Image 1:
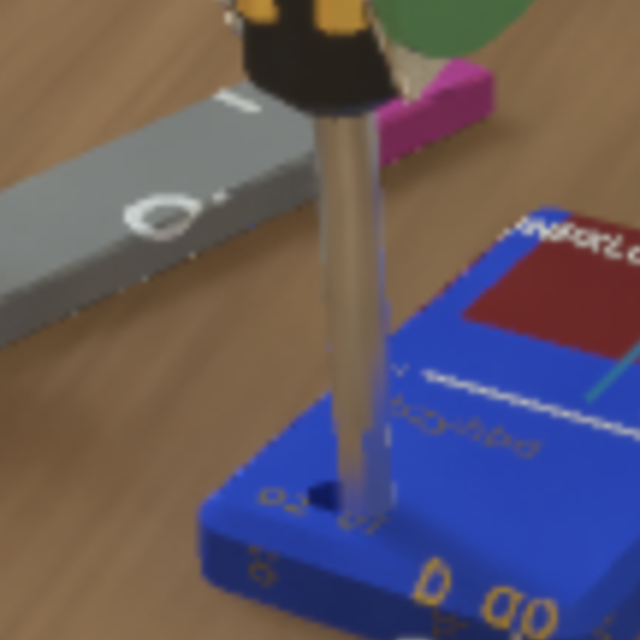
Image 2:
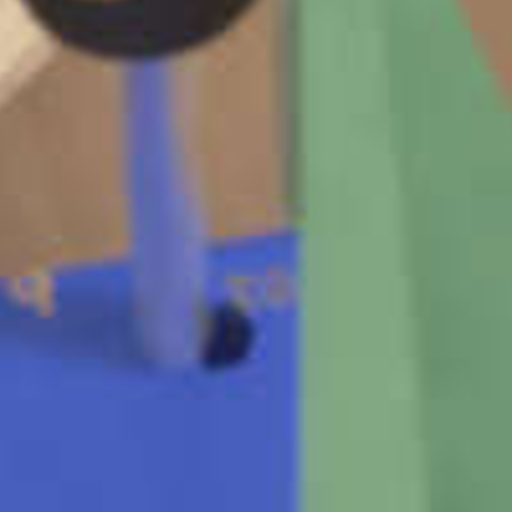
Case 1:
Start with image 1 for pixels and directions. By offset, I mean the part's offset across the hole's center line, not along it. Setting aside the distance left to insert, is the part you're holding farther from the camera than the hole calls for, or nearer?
Nearer
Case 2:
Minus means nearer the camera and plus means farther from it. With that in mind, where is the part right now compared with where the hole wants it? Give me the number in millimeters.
-1.8 mm
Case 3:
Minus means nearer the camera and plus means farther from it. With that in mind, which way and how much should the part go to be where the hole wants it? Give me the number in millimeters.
+1.8 mm
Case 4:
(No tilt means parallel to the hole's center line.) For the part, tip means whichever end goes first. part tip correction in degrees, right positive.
-3
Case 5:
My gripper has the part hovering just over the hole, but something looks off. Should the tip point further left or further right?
Further left.
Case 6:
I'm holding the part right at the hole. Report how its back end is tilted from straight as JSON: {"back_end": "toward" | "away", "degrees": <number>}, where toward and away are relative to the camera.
{"back_end": "toward", "degrees": 6}
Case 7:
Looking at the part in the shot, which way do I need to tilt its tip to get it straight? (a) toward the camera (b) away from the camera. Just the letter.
a
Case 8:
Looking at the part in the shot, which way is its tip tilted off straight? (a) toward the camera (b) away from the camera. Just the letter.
b
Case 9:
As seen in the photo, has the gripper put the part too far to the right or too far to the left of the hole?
It has put it too far to the right.
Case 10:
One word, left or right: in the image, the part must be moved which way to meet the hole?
left
